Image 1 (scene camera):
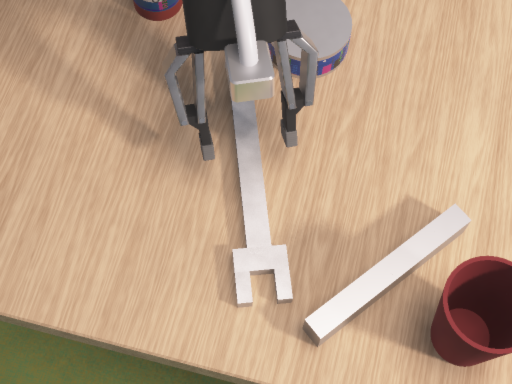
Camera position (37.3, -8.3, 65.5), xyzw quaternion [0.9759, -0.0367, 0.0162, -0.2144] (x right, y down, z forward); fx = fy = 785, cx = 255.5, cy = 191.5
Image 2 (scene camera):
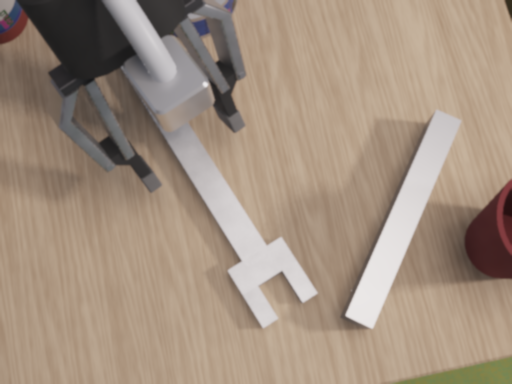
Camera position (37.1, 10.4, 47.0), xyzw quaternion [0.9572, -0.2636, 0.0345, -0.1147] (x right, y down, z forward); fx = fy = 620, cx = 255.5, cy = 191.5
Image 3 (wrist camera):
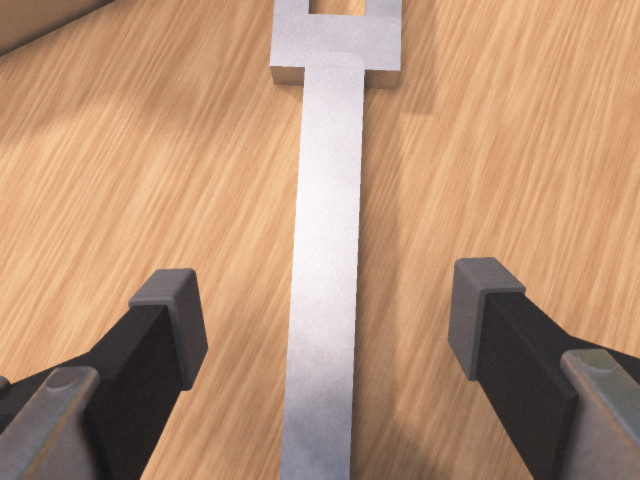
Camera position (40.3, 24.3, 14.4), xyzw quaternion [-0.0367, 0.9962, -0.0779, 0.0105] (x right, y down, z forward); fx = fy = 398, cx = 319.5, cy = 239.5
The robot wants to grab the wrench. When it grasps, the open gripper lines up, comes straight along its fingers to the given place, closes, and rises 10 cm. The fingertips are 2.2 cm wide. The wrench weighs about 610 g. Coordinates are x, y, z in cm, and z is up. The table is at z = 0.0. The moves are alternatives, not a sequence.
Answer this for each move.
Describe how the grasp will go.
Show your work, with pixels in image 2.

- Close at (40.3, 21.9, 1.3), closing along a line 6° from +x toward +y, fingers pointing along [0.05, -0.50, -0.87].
Open fingertips: (178, 213) and (245, 164)
Their height above the table: 1.3 cm
Way in: clear.
The fingers overlap it by 0.6 cm from their tips.
Width at the pads: 2.1 cm
Once gripped, the pads press on it about 5° from head-on.
Weight: about 610 g
Center of mass: (208, 181)
The pads can hold that.
Answer: It's held firmly, and lifts cleanly.

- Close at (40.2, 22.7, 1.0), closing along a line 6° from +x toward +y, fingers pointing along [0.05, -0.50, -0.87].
Open fingertips: (171, 206) and (238, 158)
Their height above the table: 1.0 cm
Way in: clear.
The fingers overlap it by 0.9 cm from their tips.
Width at the pads: 2.2 cm
Once gripped, the pads press on it about 5° from head-on.
Weight: about 610 g
Center of mass: (208, 181)
The pads can hold that.
Answer: It's held firmly, and lifts cleanly.
